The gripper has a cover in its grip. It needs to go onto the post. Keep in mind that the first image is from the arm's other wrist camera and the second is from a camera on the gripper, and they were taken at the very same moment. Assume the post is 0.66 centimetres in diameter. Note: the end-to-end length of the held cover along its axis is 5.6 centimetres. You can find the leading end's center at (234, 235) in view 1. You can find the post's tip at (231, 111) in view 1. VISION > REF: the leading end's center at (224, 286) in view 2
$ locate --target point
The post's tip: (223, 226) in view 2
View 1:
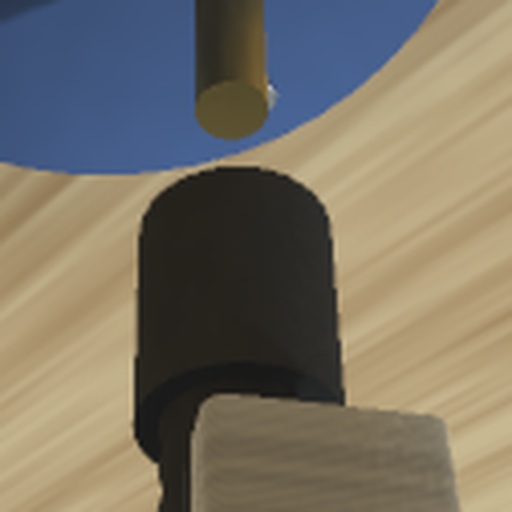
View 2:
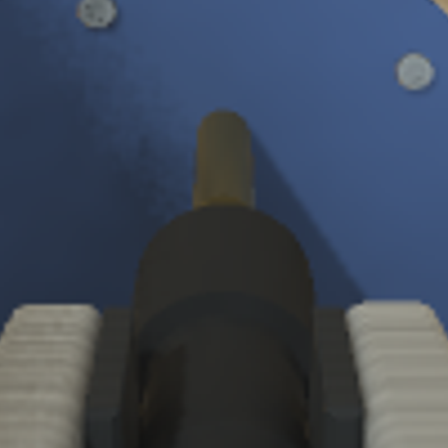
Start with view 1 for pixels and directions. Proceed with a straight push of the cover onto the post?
Yes. It's lined up and straight, so slide it straight on.
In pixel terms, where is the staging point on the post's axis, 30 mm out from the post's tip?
(238, 376)
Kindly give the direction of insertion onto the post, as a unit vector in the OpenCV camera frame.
[0.00, -0.84, 0.53]
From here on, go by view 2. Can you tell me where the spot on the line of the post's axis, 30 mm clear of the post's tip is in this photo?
(224, 359)
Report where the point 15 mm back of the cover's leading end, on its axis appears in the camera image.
(224, 361)
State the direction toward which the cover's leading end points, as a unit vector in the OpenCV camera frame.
[0.00, -0.19, 0.98]
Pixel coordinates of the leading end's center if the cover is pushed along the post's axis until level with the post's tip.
(223, 226)
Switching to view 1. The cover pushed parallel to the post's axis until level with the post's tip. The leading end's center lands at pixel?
(231, 111)
